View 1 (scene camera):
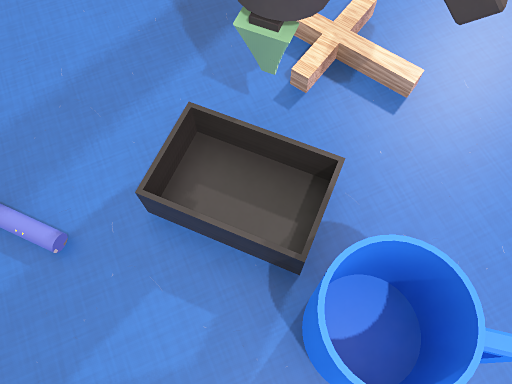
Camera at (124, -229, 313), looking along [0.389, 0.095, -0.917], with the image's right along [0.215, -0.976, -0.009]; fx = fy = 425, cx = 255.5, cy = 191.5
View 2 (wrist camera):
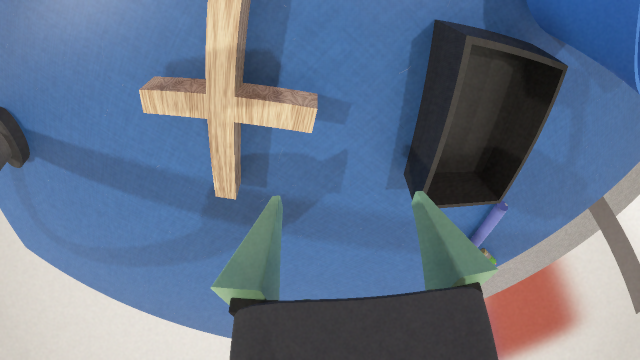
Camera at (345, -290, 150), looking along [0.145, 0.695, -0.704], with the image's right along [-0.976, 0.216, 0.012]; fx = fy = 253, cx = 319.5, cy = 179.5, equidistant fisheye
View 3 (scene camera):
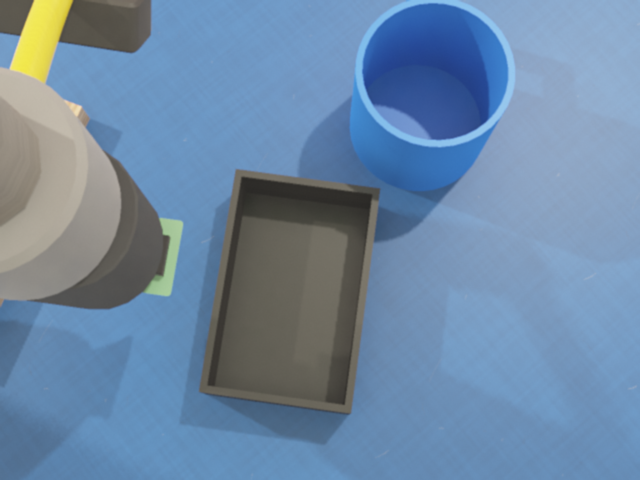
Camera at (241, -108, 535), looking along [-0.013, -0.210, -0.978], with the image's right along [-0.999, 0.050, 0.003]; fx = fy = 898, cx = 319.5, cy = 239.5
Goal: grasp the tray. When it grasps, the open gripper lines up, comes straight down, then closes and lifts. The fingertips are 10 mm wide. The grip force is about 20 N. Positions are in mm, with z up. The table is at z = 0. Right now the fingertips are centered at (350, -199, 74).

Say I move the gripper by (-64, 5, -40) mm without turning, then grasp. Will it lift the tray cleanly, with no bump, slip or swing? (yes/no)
yes
